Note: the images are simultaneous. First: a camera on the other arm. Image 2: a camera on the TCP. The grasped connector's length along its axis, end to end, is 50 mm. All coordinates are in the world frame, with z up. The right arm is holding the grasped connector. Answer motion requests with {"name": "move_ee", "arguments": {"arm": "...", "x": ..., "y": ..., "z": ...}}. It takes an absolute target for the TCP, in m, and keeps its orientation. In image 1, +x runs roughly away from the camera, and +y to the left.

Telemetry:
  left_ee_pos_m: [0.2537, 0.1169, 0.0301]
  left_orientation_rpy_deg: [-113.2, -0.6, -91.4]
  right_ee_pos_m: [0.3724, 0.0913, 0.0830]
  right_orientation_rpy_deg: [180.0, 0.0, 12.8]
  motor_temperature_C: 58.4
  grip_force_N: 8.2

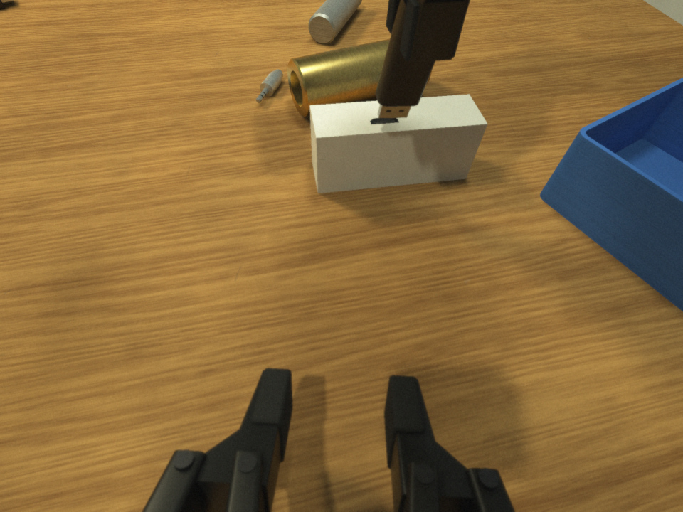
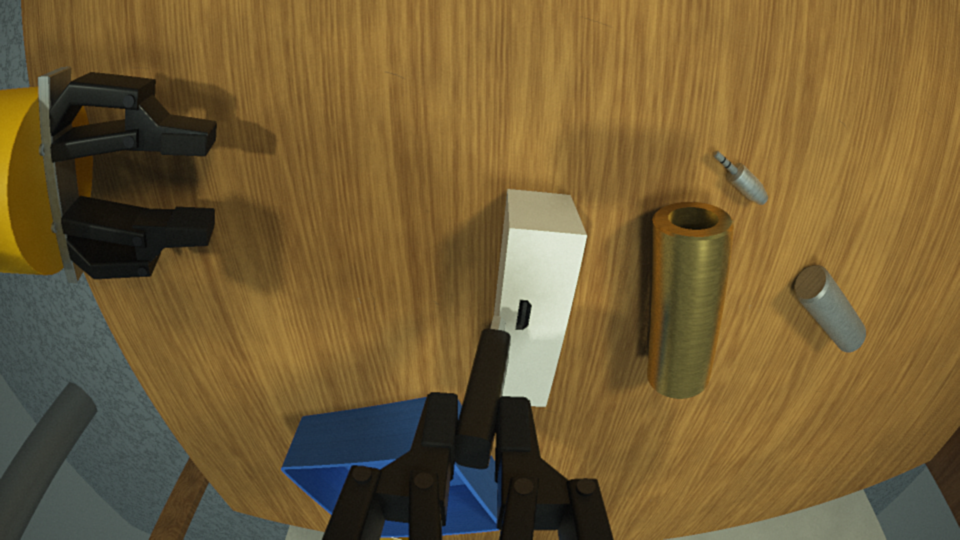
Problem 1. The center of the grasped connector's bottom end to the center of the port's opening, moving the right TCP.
{"name": "move_ee", "arguments": {"arm": "right", "x": 0.3816, "y": 0.0932, "z": 0.0734}}
